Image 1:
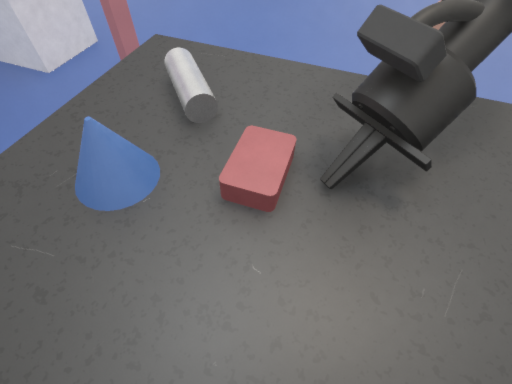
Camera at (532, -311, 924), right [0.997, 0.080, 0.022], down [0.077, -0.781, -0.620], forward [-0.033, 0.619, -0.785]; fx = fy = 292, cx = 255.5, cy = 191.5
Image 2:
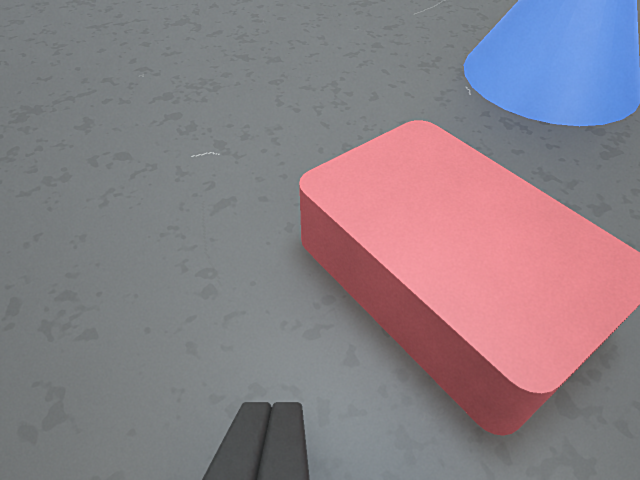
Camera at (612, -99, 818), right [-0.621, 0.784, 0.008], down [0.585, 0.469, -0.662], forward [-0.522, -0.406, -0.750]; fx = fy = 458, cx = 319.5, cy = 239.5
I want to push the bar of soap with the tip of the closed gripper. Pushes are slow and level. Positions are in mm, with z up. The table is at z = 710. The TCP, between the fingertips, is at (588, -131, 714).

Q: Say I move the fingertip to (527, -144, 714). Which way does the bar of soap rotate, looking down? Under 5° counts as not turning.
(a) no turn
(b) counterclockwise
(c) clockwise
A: c

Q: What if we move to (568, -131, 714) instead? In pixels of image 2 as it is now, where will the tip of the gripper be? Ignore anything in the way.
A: (326, 353)

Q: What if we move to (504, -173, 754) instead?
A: (350, 51)

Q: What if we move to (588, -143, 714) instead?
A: (234, 384)
